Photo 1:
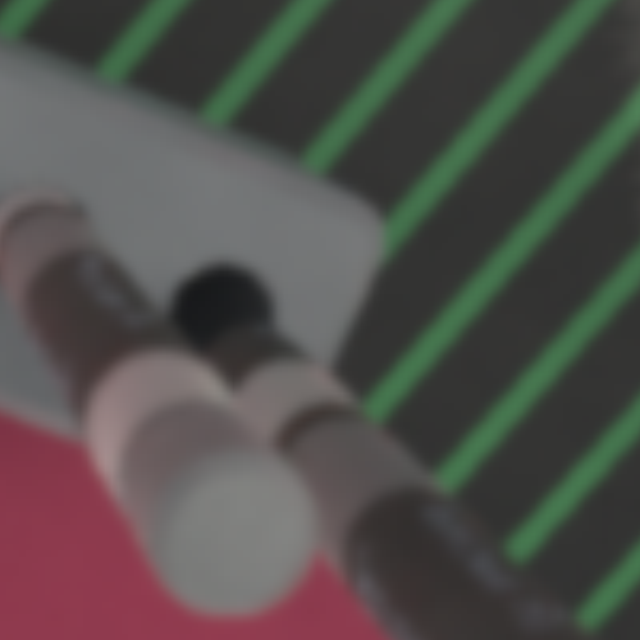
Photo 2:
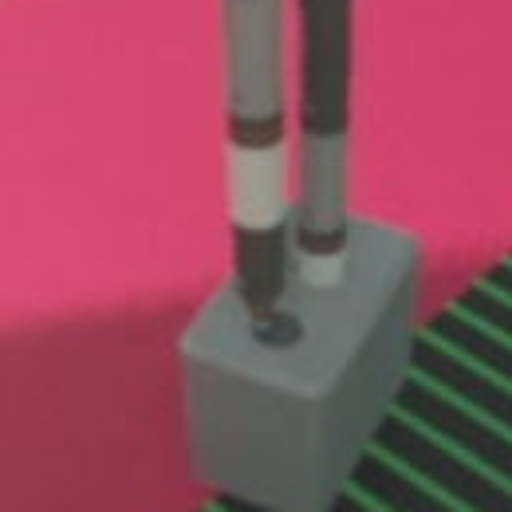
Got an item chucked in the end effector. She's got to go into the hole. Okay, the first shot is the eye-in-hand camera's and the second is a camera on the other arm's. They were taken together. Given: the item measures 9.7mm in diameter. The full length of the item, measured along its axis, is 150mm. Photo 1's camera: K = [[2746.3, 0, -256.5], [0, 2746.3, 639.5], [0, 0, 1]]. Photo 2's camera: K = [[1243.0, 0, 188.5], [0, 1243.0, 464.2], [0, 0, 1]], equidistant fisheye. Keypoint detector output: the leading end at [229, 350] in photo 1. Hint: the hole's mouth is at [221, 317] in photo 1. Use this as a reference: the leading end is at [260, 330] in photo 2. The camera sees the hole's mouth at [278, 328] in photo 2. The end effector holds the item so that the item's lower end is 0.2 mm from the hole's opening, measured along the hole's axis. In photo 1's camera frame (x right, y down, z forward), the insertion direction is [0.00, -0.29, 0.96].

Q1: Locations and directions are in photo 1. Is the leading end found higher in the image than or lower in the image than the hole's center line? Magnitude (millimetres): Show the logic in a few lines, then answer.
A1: Leading end at [229, 350], hole at [221, 317]
Gap along the axis ≈ 0.2 mm
Pushed straight in, it lands at [229, 350]
Its miss has a component of 33.6 px toward the bottom of the picture
Scale that way ≈ 10.3 px/mm
Offset = 33.6 / 10.3 = 3.3 mm
Final answer: Lower, 3.3 mm
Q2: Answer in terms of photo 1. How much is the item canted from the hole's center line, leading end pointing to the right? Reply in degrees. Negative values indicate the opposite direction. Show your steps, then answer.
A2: Leading end at [229, 350]
50 mm back along its center line: [337, 471]
If it were straight, that would be at [337, 471]
The difference has a component of 0.0 px to the right
At about 12.69 px/mm, that's 0.0 / 12.69 = 0.0 mm
Its tail end leans asin(0.0 / 50) = 0° that way
Final answer: 0
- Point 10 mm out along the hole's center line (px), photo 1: [239, 336]
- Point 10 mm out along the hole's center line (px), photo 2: [278, 289]
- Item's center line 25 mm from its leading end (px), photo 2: [258, 229]
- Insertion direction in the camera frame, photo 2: [0.06, 0.63, 0.77]
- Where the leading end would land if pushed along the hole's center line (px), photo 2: [260, 331]
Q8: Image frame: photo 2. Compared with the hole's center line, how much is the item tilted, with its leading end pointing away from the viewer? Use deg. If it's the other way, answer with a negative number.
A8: 0
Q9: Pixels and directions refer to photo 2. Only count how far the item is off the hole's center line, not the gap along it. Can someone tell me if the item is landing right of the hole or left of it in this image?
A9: It's landing left of it.
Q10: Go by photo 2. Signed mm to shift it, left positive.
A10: -3.3 mm
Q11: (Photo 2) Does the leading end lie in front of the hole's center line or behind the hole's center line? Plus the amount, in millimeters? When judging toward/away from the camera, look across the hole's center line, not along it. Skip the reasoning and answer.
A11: In front, 0.7 mm
